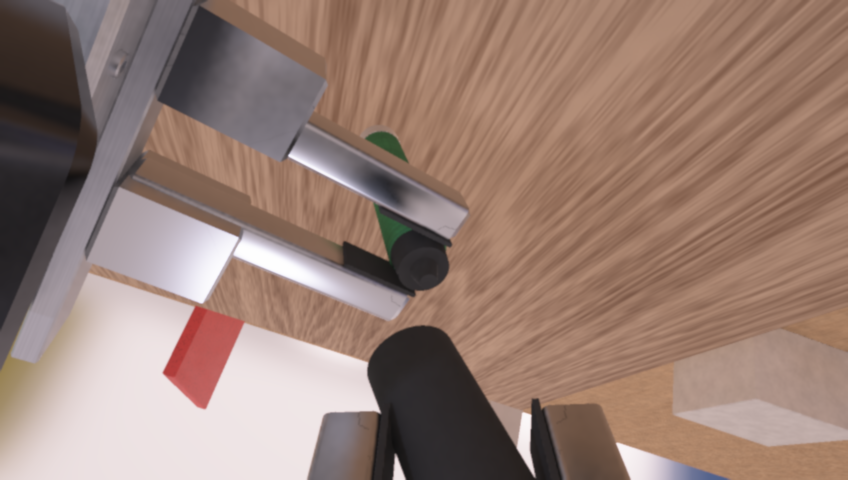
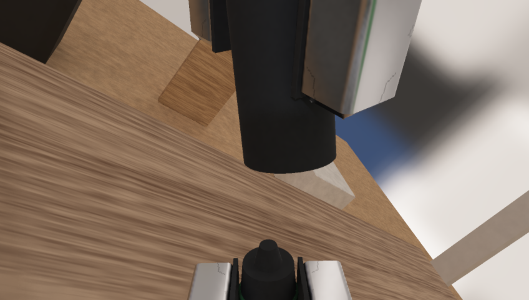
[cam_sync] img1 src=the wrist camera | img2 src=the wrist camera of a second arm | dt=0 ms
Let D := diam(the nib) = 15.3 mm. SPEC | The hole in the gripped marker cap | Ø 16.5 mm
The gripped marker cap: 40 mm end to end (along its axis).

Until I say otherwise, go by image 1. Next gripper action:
Tilt the gripped marker cap's back end 8° to the left, pivoting on its leading end. Shift the gripped marker cap 9.2 mm to the right and 3.7 mm further from the camera. Then slide it straight on.
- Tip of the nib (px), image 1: (428, 281)
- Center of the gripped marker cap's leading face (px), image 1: (410, 361)
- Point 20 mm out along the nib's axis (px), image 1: (447, 333)
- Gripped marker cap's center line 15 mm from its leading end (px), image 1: (437, 416)
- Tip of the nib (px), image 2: (268, 244)
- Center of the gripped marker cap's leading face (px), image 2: (289, 158)
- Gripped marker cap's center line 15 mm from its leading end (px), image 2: (283, 83)
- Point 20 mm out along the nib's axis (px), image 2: (268, 175)
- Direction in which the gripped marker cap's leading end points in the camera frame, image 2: [0.09, 0.96, 0.25]
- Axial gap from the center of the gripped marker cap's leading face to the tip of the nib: 28.1 mm
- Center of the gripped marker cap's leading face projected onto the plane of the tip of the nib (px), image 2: (287, 269)
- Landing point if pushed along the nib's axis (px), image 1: (390, 281)
